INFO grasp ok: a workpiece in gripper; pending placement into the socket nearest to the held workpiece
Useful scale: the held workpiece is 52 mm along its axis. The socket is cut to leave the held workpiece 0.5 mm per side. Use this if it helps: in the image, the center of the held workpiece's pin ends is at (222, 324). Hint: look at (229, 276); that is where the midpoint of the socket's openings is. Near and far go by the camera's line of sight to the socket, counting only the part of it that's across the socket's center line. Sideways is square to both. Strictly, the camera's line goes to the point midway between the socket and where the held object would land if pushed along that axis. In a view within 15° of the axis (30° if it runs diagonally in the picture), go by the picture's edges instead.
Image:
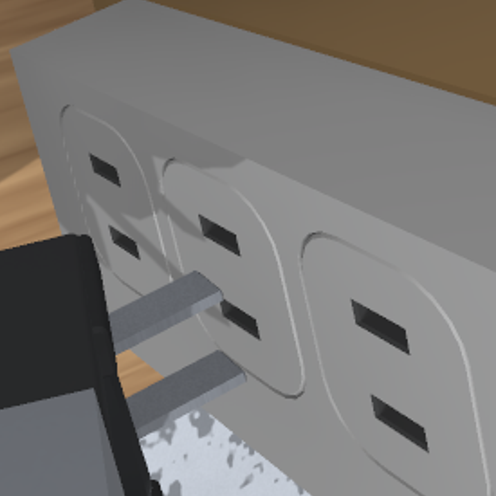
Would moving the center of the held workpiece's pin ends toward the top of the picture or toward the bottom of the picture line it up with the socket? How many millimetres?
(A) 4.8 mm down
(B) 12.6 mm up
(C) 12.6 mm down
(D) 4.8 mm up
D
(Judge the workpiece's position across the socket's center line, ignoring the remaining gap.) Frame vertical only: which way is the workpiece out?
Toward the bottom
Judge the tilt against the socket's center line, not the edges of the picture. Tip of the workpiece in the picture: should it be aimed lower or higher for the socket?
higher
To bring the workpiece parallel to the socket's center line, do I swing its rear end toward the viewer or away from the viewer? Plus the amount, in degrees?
toward, 6 degrees
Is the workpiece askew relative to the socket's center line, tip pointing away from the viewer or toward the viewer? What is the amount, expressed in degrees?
toward, 6 degrees
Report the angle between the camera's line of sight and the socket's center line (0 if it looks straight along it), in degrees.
65 degrees
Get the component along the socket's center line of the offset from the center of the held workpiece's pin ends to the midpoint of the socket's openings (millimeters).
3.4 mm
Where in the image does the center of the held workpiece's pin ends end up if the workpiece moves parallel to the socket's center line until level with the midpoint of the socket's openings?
(243, 312)
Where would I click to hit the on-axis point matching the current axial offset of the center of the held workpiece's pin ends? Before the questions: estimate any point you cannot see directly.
(208, 288)
